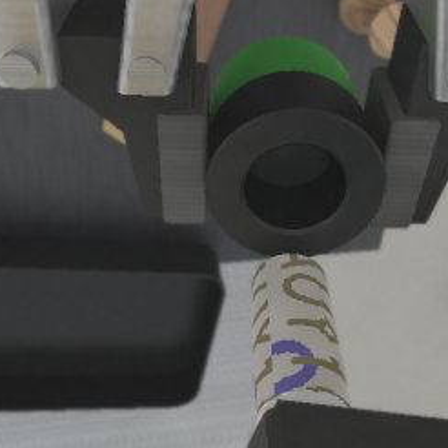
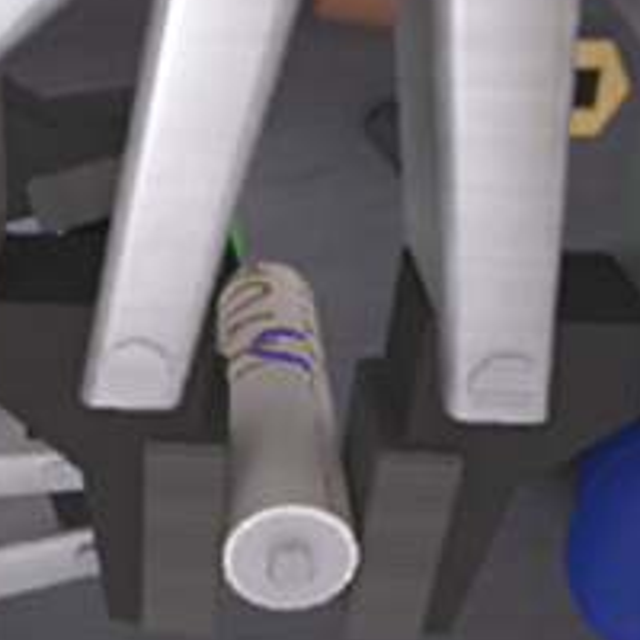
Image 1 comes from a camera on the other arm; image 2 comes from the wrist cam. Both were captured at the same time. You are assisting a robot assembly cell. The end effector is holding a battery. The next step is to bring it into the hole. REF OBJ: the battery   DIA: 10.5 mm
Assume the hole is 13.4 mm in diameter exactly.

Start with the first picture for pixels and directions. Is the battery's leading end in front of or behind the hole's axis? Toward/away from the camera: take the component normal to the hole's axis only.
Behind

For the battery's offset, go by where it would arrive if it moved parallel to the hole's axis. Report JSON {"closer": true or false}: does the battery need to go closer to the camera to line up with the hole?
{"closer": true}

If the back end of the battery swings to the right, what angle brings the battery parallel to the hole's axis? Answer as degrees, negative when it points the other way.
0

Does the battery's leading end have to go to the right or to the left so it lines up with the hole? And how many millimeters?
2.5 mm right

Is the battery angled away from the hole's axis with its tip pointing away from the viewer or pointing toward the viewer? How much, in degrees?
0°

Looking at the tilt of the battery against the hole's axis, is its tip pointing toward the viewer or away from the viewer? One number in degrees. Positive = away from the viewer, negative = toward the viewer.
0
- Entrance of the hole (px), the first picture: x=295, y=191
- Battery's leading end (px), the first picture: x=288, y=280
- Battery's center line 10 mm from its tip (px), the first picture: x=294, y=335
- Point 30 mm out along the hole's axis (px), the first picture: x=326, y=390
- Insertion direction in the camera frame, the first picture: [0.02, -0.52, 0.85]
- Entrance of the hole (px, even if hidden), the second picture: x=141, y=326
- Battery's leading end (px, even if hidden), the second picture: x=265, y=305
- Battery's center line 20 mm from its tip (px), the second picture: x=274, y=399
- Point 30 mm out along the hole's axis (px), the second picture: x=125, y=479
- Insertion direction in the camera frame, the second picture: [0.04, -0.62, 0.79]
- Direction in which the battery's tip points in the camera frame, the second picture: [0.04, -0.62, 0.79]
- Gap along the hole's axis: 1.2 mm
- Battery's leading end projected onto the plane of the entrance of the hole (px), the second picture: x=264, y=300
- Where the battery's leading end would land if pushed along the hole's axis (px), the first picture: x=287, y=274

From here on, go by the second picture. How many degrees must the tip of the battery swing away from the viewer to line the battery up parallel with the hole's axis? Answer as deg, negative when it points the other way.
0
